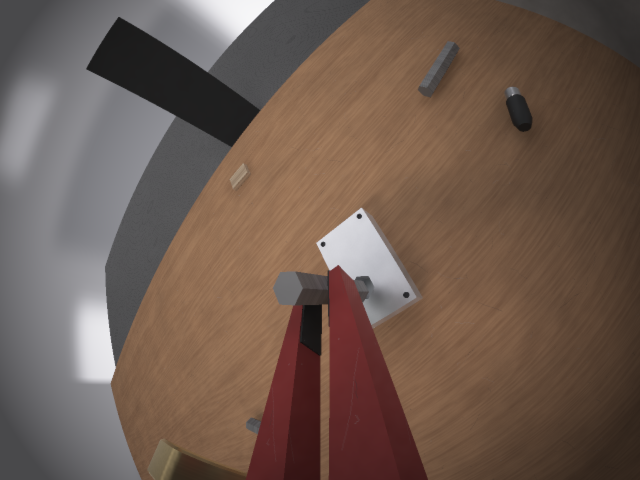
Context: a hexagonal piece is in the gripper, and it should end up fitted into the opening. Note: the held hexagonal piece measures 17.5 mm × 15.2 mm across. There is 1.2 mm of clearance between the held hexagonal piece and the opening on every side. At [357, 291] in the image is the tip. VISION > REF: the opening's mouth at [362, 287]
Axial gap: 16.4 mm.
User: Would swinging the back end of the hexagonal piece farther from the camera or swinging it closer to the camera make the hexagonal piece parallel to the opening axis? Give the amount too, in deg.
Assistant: 2° farther
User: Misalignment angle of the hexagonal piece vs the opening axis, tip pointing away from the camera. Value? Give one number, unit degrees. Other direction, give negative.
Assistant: 2
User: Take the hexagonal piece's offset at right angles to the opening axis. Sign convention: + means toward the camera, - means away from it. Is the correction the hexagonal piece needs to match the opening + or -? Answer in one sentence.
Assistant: The correction is -.
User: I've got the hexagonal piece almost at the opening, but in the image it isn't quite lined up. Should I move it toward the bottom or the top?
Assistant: top
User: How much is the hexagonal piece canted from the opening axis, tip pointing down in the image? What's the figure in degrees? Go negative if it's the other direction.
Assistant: -2
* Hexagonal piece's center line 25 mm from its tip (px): [341, 291]
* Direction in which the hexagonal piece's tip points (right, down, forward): [0.53, 0.19, 0.83]
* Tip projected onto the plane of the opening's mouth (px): [366, 293]
